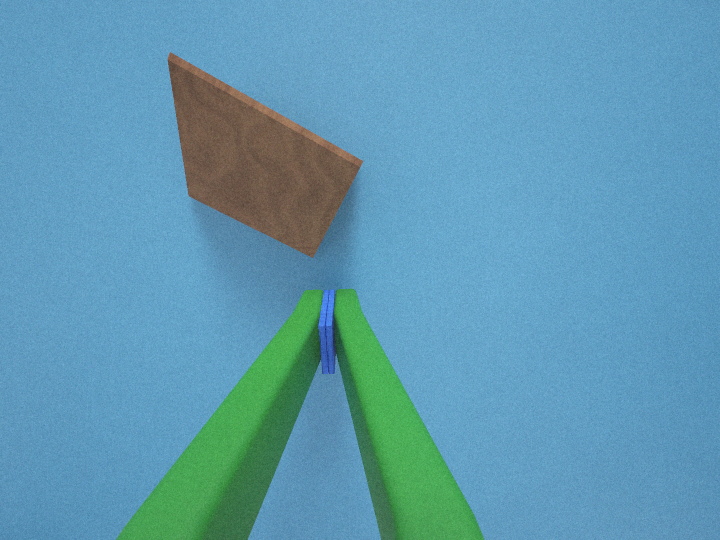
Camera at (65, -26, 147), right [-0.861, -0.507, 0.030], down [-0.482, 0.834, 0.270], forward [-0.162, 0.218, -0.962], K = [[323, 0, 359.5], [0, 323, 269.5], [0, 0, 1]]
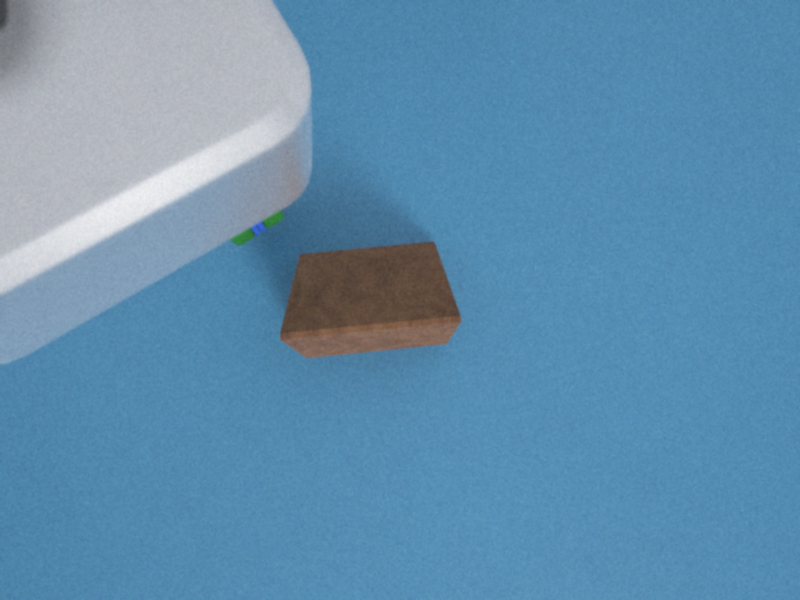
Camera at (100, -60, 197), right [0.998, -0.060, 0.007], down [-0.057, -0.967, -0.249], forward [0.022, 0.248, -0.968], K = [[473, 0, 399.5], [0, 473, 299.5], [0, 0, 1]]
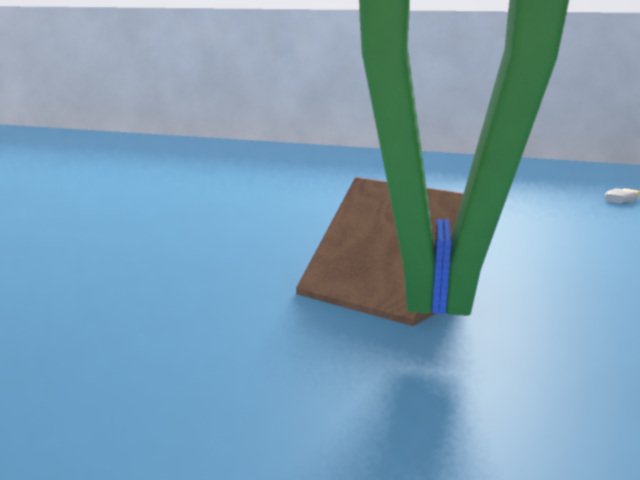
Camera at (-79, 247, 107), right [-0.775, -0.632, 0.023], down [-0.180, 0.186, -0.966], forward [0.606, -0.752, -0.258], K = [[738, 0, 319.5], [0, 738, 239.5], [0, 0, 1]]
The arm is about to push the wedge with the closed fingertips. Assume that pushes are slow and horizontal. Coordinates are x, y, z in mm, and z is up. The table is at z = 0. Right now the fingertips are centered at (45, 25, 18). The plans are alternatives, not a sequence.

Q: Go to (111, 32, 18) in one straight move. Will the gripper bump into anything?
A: No

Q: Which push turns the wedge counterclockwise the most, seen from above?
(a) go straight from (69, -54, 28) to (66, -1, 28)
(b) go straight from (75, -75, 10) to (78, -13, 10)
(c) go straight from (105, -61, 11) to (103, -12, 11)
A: (c)

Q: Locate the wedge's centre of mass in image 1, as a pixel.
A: (272, 165)

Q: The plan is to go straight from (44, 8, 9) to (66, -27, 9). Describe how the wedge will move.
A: It slides, and turns counterclockwise by about 25° (seen from above).

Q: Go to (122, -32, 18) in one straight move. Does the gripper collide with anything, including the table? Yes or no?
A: Yes

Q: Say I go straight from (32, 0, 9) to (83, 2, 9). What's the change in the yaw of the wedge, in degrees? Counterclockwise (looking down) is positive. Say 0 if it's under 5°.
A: -33
